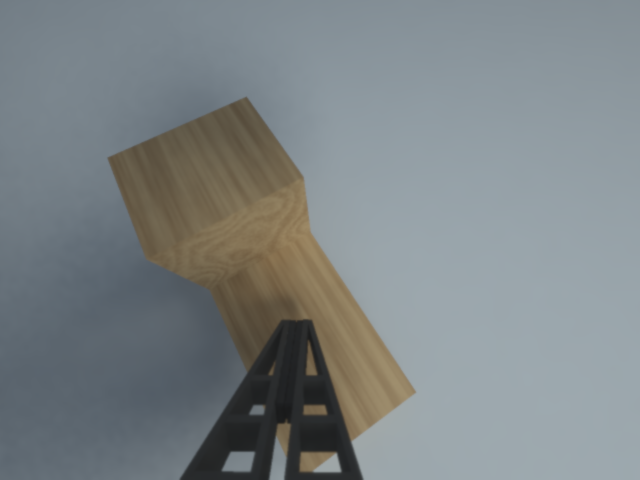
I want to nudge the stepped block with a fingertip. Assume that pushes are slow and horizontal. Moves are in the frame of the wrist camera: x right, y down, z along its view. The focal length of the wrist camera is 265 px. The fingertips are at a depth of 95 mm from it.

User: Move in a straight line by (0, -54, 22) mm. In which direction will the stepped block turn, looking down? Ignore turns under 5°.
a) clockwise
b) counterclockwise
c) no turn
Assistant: b

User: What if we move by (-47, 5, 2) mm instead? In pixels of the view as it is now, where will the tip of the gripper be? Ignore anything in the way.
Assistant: (168, 339)

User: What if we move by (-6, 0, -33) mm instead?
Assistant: (257, 374)
